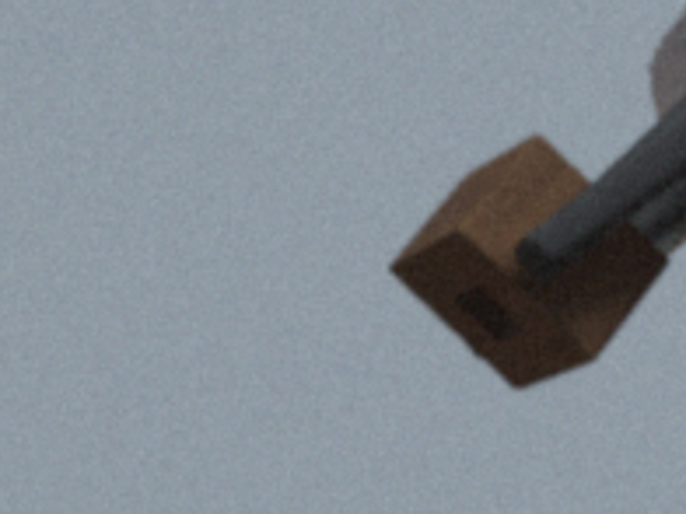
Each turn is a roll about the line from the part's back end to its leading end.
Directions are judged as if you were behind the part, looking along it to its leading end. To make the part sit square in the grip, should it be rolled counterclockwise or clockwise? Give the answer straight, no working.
Clockwise
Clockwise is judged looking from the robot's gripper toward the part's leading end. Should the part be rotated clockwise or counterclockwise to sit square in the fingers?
Clockwise
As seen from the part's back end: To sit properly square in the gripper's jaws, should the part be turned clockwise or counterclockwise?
Clockwise
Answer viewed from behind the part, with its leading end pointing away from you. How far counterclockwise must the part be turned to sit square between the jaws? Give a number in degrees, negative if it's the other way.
-11.2
